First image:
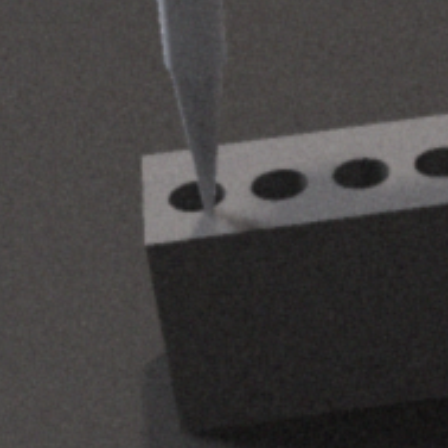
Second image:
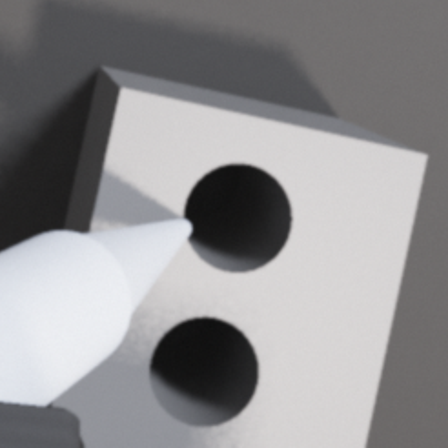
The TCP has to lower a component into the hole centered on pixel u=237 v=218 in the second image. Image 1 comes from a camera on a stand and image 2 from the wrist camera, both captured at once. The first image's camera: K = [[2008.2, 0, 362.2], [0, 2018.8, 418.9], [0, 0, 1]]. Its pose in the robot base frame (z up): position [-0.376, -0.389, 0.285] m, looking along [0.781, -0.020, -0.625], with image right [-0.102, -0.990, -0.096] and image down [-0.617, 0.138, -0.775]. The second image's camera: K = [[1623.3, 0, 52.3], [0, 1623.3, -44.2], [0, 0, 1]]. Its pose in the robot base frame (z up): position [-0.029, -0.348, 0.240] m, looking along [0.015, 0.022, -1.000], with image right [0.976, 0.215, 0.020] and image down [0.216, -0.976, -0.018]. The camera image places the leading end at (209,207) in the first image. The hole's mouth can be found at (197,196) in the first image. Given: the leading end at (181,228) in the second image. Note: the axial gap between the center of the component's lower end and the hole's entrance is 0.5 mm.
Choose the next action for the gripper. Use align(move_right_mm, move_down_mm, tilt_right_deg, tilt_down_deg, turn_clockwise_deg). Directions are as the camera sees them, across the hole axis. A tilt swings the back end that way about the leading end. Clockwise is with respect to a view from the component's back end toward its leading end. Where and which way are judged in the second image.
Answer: align(6.6, -1.1, 19, 0, 0)
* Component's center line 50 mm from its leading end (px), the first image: (194,43)
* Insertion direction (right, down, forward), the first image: [0.10, 0.78, 0.62]
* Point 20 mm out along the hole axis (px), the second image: (263,245)
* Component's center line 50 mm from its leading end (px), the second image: (50,308)
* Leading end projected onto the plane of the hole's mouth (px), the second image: (181,227)
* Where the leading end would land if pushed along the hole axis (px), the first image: (209,209)
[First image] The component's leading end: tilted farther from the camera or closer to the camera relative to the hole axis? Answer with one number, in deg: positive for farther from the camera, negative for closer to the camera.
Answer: +18
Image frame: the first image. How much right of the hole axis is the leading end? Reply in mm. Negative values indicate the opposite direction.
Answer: +2.2
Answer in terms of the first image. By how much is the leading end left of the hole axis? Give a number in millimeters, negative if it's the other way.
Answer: -2.2
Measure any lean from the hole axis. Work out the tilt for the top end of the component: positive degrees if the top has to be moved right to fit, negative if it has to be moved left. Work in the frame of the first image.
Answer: -3°
